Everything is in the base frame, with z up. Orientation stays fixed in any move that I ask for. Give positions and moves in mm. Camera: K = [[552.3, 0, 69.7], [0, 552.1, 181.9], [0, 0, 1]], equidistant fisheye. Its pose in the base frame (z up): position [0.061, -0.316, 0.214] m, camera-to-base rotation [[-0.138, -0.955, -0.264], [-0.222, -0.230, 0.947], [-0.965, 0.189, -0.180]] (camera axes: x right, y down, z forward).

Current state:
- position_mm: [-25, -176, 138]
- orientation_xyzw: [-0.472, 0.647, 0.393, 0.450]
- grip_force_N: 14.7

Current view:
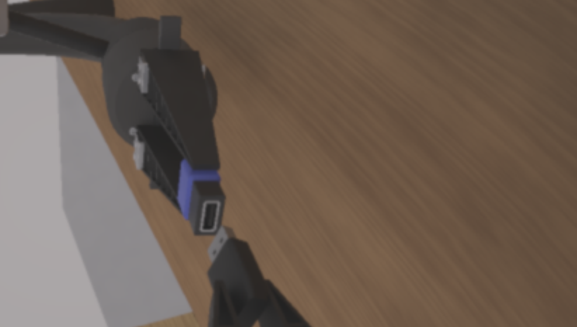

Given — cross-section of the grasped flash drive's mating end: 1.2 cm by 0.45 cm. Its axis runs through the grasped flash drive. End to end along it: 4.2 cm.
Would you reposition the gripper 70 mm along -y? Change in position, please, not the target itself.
[0, -70, 0]
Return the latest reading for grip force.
14.7 N
